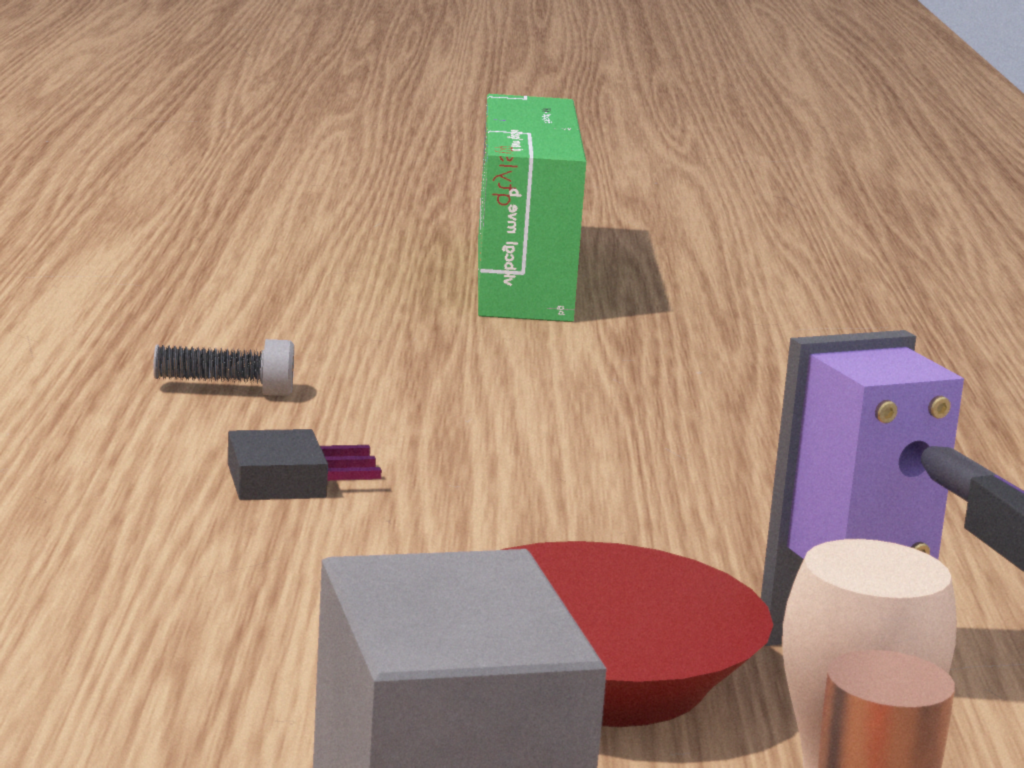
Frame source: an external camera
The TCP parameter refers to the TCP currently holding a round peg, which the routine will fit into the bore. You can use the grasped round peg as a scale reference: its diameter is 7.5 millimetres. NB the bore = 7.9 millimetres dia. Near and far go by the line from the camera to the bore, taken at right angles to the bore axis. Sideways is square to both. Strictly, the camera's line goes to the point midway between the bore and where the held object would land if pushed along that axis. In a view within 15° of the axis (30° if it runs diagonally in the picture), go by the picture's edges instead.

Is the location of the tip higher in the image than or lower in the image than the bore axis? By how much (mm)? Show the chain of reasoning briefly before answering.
Tip at [930, 457], bore at [915, 458]
Gap along the axis ≈ 5.1 mm
Pushed straight in, it lands at [916, 448]
Its miss has a component of 9.7 px toward the top of the picture
Scale that way ≈ 4.94 px/mm
Offset = 9.7 / 4.94 = 2.0 mm
Final answer: higher, 2.0 mm
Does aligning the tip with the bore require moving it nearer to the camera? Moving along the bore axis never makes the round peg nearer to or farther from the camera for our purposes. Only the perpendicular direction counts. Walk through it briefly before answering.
Tip at [930, 457], bore at [915, 458]
Gap along the axis ≈ 5.1 mm
Pushed straight in, it lands at [916, 448]
Its miss has a component of 4.2 px nearer to the camera
Scale that way ≈ 3.82 px/mm
Offset = 4.2 / 3.82 = 1.1 mm
Final answer: no
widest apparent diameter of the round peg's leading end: 24 px
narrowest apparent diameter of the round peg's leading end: 18 px
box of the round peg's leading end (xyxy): [920, 445, 940, 468]
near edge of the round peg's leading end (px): [923, 452]
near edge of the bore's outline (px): [902, 450]
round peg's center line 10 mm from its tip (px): [959, 474]
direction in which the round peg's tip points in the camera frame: [-0.40, -0.32, 0.86]
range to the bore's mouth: 44.5 cm
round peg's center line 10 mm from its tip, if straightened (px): [959, 474]
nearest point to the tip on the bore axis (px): [929, 467]
